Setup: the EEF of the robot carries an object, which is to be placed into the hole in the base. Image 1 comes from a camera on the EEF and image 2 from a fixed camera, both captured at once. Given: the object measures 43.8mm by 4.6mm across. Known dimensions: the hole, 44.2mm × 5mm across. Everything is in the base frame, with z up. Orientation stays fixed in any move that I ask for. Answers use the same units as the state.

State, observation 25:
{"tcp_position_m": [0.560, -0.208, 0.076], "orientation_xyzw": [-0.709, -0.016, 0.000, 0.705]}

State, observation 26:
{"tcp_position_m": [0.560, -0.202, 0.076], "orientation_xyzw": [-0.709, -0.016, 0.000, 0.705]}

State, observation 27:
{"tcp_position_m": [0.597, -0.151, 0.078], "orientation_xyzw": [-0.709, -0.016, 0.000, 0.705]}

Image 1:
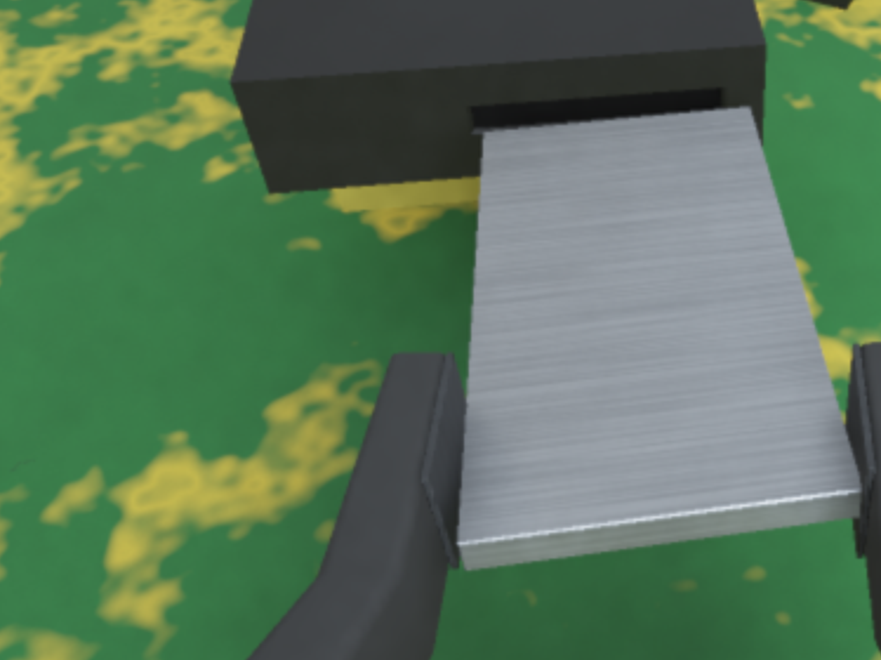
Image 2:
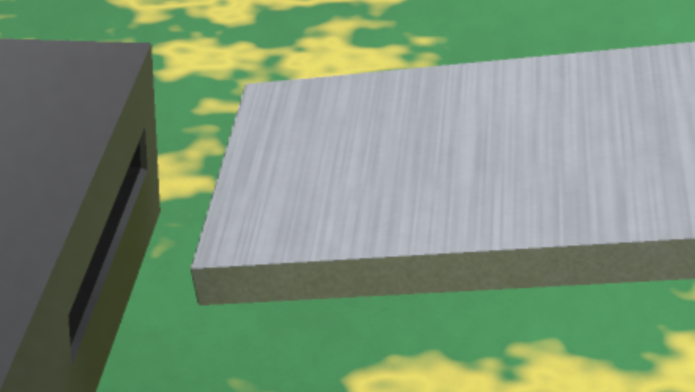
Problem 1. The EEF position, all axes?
[0.597, -0.151, 0.078]
